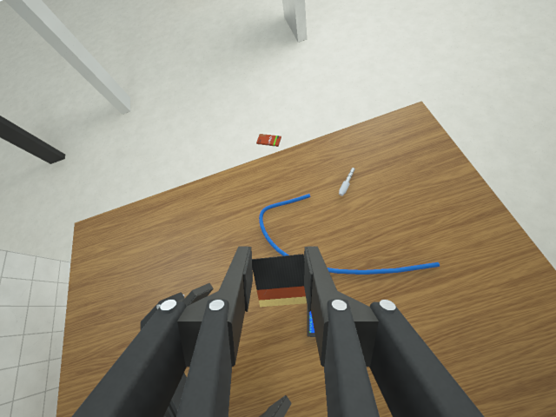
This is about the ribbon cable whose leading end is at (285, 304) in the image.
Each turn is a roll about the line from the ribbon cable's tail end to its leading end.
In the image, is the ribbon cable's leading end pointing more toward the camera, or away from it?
Away
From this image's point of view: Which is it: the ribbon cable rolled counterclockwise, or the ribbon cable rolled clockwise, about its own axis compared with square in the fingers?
Clockwise
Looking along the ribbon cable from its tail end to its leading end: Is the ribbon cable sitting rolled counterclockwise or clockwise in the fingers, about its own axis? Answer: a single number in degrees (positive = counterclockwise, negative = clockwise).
-5
